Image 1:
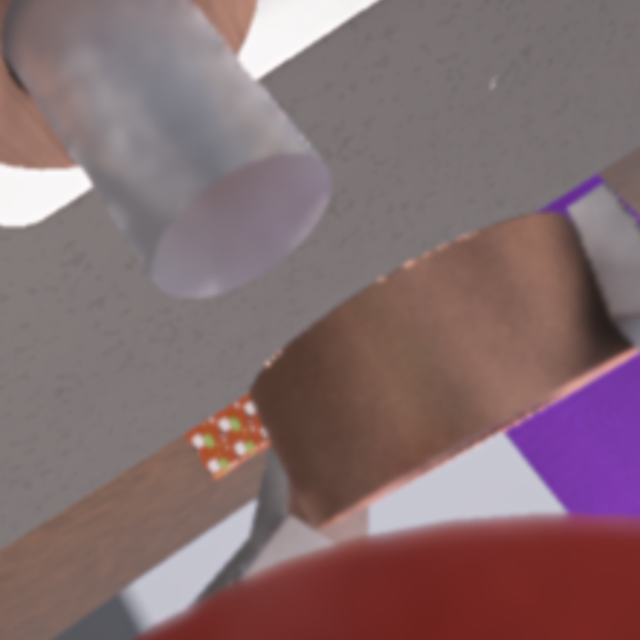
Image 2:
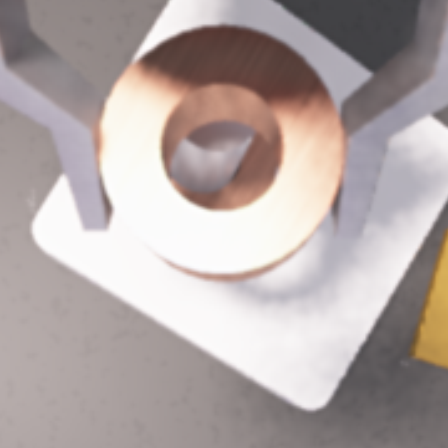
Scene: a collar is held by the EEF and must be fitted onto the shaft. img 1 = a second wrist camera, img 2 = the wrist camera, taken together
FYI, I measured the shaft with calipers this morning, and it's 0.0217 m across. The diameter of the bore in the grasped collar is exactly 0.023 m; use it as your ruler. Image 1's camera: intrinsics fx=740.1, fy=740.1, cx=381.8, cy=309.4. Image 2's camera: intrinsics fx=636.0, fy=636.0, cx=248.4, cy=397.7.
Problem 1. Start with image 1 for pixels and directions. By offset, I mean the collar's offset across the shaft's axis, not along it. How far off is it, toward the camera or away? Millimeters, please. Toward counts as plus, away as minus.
-18 mm
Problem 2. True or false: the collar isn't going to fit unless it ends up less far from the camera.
True
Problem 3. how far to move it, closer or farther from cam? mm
closer, 18 mm
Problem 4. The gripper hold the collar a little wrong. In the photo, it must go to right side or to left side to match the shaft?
Left side
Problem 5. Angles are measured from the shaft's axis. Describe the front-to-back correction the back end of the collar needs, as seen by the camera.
Leaning toward the camera
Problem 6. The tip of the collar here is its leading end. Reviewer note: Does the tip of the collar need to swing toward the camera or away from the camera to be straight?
The tip needs to swing 4° away from the camera.
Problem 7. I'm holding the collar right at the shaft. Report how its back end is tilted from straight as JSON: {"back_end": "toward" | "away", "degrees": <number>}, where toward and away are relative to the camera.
{"back_end": "away", "degrees": 4}
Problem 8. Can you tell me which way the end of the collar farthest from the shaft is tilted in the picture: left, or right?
Left
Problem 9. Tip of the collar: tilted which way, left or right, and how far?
8° to the right
